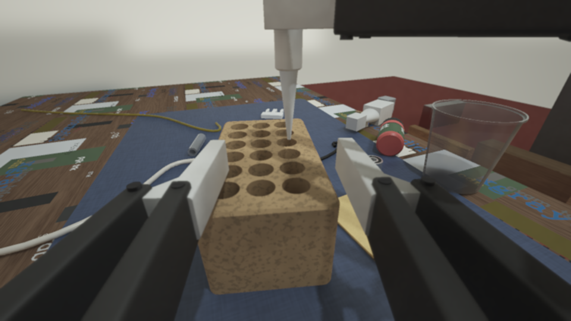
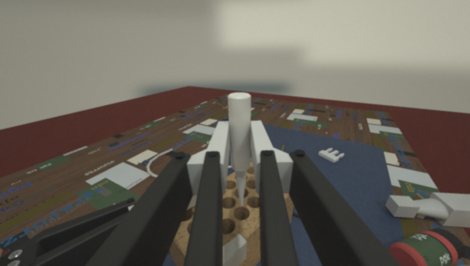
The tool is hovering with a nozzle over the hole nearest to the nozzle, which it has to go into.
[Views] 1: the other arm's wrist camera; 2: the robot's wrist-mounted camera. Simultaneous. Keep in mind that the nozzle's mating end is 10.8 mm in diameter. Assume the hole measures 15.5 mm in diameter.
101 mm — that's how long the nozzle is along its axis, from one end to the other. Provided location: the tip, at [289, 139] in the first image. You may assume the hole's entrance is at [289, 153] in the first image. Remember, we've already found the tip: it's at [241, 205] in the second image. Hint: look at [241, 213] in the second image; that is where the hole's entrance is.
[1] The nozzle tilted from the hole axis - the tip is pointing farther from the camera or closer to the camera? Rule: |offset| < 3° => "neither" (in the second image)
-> neither
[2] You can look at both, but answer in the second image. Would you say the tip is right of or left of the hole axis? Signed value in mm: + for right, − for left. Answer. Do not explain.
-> 0.0
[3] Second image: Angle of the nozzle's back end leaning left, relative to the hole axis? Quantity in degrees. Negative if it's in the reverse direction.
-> 0
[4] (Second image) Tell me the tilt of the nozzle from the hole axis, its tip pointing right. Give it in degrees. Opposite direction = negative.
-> 0
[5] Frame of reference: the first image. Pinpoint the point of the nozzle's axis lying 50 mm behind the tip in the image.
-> [288, 55]
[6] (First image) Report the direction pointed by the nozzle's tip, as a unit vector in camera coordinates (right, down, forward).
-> [0.01, 0.88, 0.48]
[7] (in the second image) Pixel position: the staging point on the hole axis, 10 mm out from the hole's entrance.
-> [241, 205]
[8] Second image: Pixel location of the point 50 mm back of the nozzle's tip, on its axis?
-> [240, 159]
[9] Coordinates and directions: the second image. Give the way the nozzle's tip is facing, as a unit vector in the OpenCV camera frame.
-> [0.01, 0.90, 0.44]
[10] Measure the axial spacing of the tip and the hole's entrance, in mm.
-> 10.7 mm
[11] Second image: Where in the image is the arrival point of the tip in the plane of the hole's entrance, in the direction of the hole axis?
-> [241, 213]
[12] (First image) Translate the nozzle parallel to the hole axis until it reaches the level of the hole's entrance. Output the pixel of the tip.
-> [289, 153]
